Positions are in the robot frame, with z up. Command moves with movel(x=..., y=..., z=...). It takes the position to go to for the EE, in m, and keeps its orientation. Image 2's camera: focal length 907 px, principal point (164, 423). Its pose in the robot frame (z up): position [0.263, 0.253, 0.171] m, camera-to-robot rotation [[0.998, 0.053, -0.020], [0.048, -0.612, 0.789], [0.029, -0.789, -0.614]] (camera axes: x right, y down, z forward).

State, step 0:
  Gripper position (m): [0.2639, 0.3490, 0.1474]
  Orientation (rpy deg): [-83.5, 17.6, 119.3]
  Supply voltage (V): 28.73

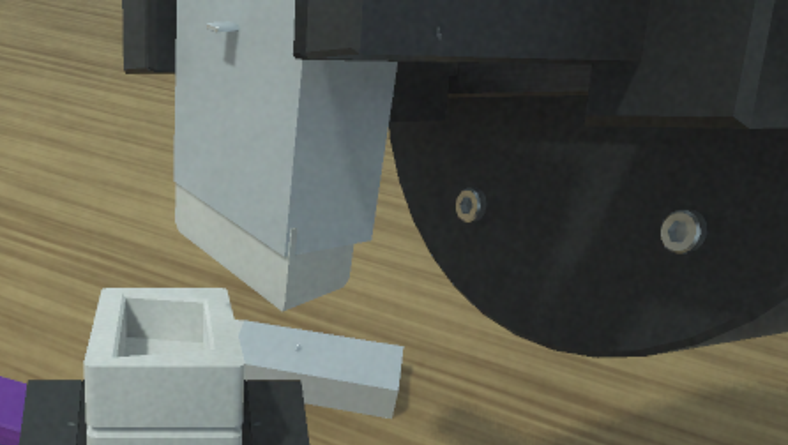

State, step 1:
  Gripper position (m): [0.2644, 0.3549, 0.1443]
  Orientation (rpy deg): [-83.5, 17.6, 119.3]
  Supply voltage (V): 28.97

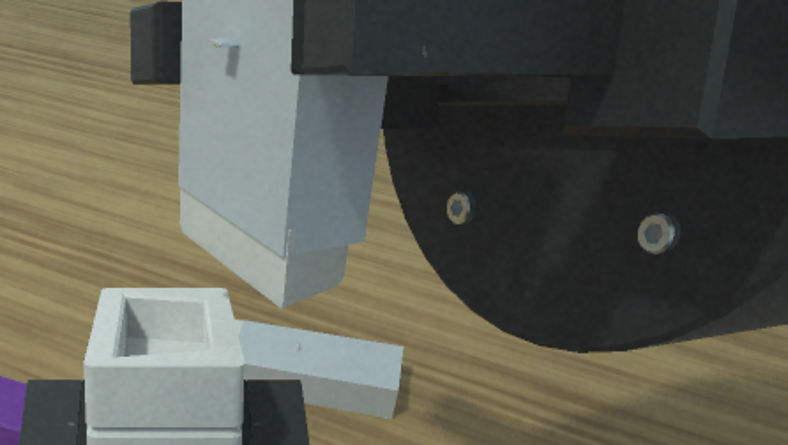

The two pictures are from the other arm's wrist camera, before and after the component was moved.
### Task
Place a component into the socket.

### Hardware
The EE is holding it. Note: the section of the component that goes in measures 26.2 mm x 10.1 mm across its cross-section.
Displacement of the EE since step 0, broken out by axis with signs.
[0.0005, 0.0059, -0.0031]
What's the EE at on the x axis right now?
0.2644 m
